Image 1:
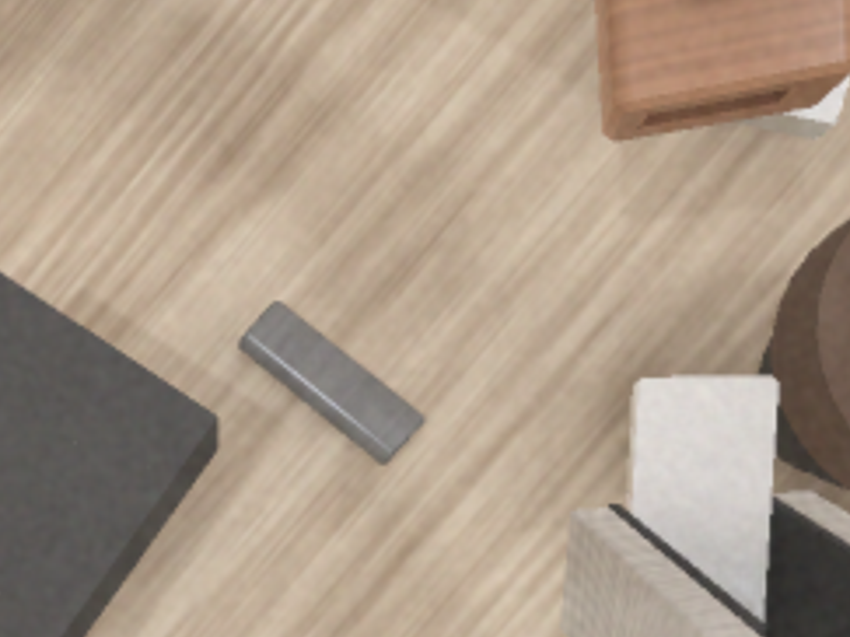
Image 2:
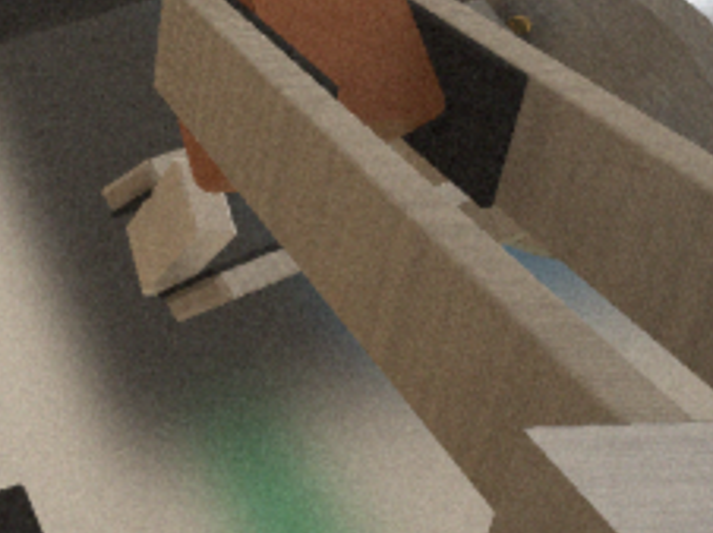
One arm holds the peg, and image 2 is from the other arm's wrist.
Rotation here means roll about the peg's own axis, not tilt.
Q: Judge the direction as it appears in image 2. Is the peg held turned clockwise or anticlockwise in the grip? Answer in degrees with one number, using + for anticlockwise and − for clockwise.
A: -19
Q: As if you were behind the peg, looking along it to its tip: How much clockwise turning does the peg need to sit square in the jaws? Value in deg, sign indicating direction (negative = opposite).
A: 19
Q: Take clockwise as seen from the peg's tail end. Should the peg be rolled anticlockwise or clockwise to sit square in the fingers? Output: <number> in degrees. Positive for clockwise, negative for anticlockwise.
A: 19
